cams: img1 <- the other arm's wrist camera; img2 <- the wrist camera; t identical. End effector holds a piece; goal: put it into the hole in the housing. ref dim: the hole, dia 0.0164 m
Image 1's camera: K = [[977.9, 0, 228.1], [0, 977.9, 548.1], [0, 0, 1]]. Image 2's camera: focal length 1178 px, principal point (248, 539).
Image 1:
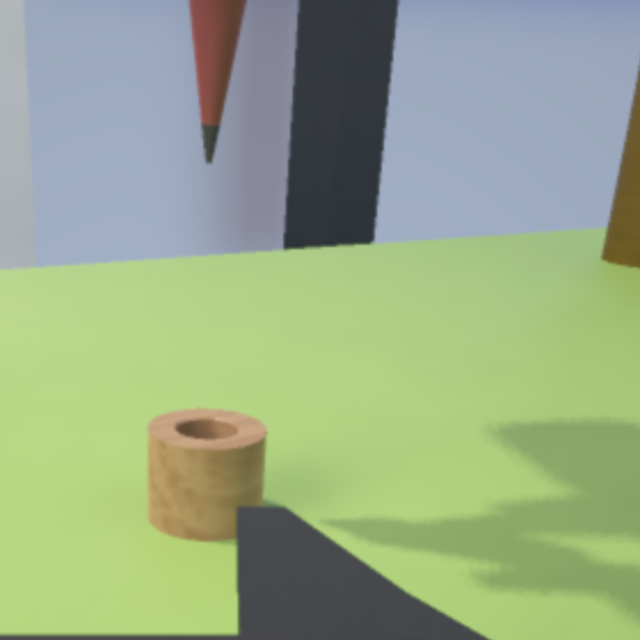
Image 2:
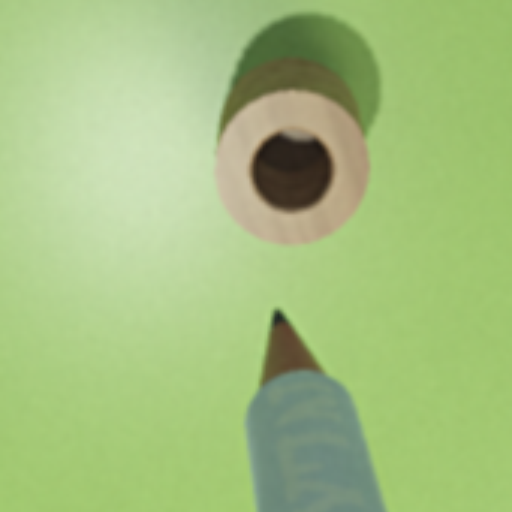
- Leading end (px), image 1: (208, 163)
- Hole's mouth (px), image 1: (207, 427)
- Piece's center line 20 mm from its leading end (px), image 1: (213, 69)
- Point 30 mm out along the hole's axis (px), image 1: (210, 313)
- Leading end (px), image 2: (277, 312)
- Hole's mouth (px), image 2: (292, 171)
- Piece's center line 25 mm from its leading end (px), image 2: (293, 387)
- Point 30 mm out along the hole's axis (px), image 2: (295, 226)
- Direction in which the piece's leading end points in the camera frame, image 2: [-0.07, -0.58, 0.81]
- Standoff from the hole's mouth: 64.8 mm
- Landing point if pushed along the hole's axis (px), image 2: (274, 174)
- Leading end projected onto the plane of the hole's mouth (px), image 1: (201, 423)

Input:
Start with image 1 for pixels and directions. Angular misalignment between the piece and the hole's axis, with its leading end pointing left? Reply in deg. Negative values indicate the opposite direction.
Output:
2

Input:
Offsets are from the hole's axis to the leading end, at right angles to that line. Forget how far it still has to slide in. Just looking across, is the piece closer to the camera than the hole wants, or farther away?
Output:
farther away

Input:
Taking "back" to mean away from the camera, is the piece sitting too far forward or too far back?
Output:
too far back

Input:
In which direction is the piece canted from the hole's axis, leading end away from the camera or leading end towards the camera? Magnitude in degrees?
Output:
5° away

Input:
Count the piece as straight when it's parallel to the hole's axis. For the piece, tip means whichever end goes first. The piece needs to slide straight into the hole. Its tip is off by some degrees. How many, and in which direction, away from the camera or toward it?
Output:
5 degrees, away from the camera.

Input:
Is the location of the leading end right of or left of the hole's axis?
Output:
Left

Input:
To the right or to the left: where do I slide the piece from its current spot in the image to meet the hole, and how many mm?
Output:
To the right, 1.6 mm
